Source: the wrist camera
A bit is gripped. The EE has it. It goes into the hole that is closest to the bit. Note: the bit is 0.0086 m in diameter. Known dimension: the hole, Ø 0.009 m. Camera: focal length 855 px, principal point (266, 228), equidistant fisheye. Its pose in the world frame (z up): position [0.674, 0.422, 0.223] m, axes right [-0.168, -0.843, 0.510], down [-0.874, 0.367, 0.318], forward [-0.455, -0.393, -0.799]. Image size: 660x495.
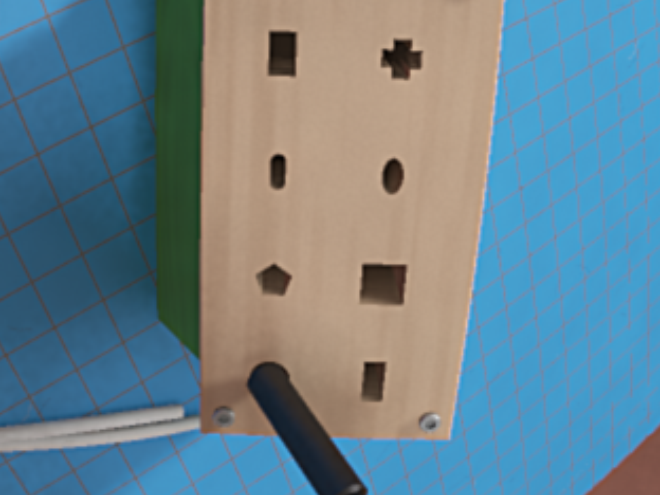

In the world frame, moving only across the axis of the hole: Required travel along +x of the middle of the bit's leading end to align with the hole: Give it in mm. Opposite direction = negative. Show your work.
Move right ≈ 1.4 mm, along [-0.19, -0.83, 0.52]
Move to the far side ≈ 2.2 mm, along [-0.97, 0.23, 0.00]
x: 1.4 × -0.19 + 2.2 × -0.97 = -2.4 mm
Answer: -2.4
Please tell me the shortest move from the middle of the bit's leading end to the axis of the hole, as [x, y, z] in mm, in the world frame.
[-2.4, -0.7, 0.7]
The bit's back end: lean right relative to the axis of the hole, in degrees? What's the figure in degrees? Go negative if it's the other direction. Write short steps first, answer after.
Leading end at (263, 376)
30 mm back along its center line: (327, 471)
If it were straight, that would be at (260, 457)
The difference has a component of 69.3 px right
At about 5.24 px/mm, that's 69.3 / 5.24 = 13.2 mm
Its back end leans asin(13.2 / 30) = 26° that way, so its leading end points left
Answer: 26
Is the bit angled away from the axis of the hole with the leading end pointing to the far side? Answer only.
No
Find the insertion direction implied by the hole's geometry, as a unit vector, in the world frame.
[-0.12, -0.51, -0.85]
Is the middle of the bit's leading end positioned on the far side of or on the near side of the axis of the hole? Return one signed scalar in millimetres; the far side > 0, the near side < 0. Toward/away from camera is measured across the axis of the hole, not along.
-2.2
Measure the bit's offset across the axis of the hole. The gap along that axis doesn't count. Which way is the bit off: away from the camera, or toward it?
toward
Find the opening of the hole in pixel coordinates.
(269, 379)
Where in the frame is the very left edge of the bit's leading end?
(248, 381)
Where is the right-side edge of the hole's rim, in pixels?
(289, 379)
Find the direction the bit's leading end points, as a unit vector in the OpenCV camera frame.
[-0.42, -0.50, 0.76]
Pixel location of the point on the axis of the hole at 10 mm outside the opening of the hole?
(268, 402)
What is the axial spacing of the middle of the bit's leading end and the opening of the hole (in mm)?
2.8
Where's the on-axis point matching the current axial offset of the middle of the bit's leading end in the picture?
(269, 385)
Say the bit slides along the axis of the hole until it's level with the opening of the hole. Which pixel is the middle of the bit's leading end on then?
(263, 370)
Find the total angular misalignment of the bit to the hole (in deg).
29
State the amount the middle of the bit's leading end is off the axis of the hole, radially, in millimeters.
2.6
